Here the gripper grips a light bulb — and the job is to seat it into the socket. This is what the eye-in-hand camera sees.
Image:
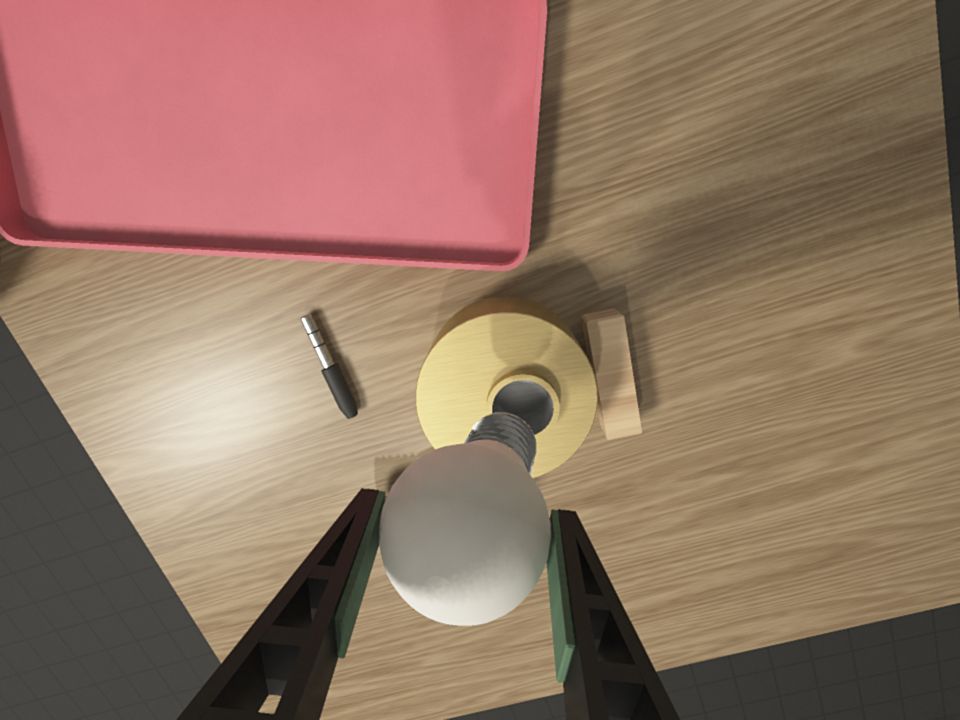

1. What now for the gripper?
Swing the light bulb's rear end 11° right and 2° farther from the camera, pivoting on its leading end. Shift the light bulb 0.88 cm right and 0.21 cm farther from the camera. Then guide it straight in.
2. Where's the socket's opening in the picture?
[522, 409]
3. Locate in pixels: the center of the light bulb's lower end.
[503, 443]
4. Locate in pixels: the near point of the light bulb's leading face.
[501, 413]
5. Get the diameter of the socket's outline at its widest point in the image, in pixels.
62
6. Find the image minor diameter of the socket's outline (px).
57
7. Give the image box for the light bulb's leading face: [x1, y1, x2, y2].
[472, 413, 534, 471]
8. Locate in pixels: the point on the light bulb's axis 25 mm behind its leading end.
[489, 475]
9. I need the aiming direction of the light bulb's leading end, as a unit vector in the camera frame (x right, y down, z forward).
[0.23, -0.26, 0.94]
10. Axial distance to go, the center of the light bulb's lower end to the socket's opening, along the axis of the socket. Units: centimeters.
3.60 cm
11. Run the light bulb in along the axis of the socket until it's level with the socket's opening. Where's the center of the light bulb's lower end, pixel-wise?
[502, 406]
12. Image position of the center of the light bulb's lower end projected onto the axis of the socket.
[527, 446]
